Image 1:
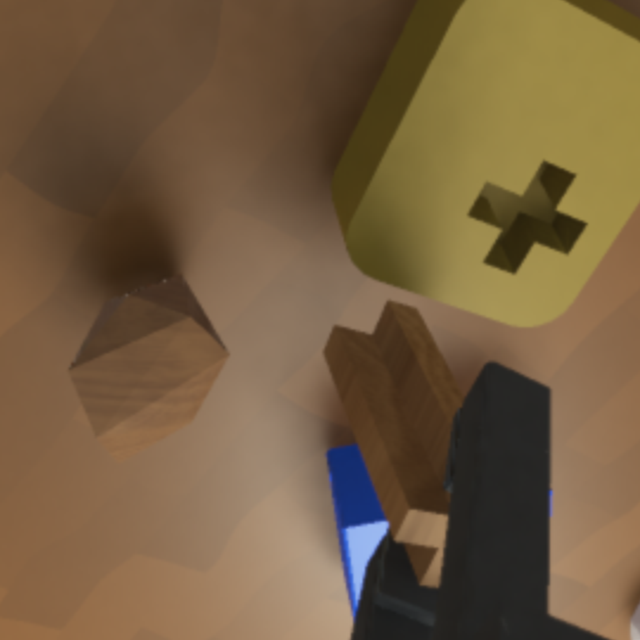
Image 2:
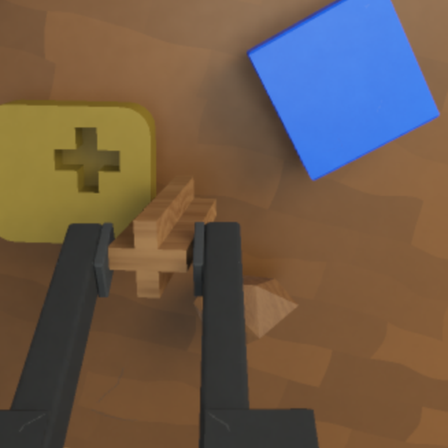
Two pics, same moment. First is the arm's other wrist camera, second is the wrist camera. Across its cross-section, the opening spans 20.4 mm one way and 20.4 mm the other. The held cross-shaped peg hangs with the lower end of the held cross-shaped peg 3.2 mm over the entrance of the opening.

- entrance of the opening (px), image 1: [528, 219]
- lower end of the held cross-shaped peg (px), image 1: [381, 352]
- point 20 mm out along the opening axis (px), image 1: [563, 288]
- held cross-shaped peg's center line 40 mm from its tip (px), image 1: [444, 492]
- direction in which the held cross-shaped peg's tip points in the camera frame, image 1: [-0.34, -0.60, 0.72]
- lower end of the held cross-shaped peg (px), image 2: [185, 206]
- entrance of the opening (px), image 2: [87, 160]
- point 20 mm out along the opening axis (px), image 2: [72, 173]
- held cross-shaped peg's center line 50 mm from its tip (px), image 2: [146, 260]
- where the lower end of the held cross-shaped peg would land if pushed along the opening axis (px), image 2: [186, 204]
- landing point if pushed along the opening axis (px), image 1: [377, 340]

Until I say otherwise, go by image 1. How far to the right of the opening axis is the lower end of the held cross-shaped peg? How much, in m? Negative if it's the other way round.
-0.031

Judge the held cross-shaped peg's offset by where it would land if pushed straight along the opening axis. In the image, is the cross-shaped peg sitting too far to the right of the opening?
No

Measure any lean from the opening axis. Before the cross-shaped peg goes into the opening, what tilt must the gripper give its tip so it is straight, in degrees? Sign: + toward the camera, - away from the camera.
+5°

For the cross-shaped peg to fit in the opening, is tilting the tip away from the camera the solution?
No

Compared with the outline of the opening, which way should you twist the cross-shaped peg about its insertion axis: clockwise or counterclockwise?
Twist it clockwise.

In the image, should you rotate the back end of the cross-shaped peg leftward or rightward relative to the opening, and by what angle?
Leftward, 5°

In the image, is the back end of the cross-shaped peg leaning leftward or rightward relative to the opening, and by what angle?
Rightward, 5°

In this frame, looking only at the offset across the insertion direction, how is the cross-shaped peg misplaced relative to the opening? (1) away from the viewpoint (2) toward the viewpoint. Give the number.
1

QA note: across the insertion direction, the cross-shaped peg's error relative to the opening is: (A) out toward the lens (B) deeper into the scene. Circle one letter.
B

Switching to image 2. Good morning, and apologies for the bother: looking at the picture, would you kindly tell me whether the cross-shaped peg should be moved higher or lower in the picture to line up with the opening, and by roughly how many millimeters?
Higher, by 14 mm
